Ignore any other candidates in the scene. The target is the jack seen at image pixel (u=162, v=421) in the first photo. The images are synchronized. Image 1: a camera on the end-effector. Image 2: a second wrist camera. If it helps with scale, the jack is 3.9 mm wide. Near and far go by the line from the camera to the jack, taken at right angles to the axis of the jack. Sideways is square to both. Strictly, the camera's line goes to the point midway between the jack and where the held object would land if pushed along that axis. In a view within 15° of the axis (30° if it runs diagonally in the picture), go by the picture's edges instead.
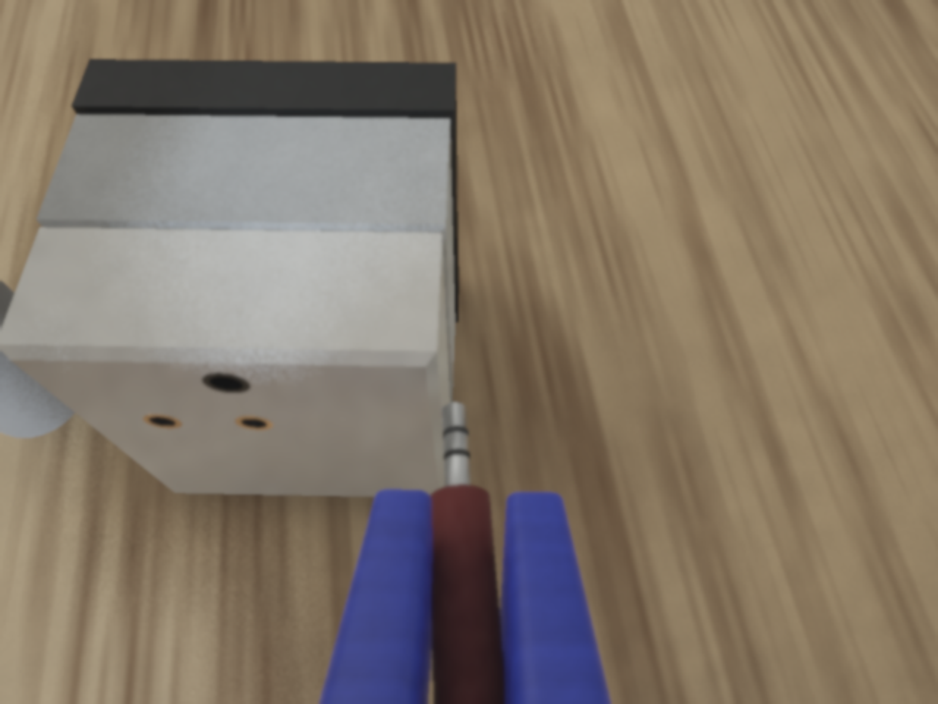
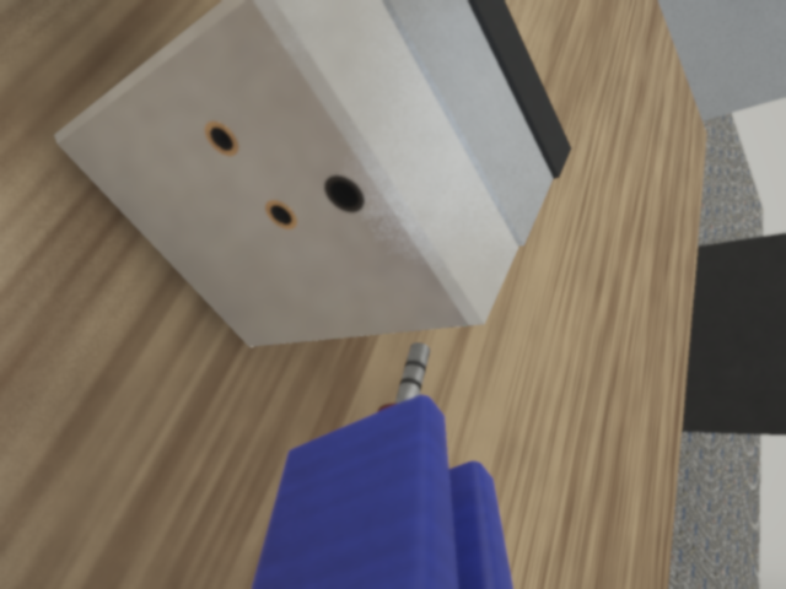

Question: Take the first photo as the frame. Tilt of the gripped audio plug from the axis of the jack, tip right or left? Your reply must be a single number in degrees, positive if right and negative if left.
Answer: -1

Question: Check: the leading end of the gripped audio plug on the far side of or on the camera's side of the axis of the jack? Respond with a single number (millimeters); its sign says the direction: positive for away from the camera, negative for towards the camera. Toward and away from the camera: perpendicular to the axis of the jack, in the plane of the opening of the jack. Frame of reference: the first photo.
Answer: -19

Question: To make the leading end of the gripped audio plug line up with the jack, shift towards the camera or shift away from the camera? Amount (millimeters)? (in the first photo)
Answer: away, 19 mm

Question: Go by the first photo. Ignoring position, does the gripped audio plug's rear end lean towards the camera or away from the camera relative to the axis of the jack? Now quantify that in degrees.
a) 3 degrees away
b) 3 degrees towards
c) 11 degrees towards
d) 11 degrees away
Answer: c

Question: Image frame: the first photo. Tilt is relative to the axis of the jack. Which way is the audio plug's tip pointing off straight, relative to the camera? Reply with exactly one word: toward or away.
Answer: away

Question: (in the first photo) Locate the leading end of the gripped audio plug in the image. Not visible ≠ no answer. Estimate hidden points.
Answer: (454, 406)

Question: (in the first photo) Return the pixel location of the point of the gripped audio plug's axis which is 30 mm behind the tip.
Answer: (466, 628)

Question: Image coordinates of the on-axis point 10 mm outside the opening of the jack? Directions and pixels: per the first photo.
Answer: (147, 486)

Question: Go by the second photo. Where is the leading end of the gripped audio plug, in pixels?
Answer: (420, 346)

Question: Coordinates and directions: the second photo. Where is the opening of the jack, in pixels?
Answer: (221, 138)

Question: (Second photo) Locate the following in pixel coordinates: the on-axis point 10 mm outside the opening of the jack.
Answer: (177, 179)

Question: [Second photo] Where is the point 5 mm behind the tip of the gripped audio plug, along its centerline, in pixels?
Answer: (414, 370)

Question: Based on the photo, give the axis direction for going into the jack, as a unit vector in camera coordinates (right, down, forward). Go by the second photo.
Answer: [0.42, -0.70, 0.58]

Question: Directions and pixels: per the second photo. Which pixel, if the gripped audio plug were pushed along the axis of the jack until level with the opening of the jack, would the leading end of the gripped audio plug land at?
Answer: (421, 345)

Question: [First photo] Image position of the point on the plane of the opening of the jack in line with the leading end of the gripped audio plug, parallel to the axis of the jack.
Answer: (454, 404)

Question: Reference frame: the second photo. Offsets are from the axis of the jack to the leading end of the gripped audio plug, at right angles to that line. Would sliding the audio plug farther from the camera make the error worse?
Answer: Yes

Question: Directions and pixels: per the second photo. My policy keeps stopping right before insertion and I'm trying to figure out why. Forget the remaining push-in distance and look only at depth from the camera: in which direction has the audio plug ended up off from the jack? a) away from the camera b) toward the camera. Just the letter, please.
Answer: a

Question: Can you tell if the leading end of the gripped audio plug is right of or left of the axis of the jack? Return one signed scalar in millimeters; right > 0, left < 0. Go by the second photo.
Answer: 43

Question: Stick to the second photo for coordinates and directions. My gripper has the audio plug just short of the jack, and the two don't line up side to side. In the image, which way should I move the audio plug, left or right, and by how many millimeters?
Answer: Left, 43 mm
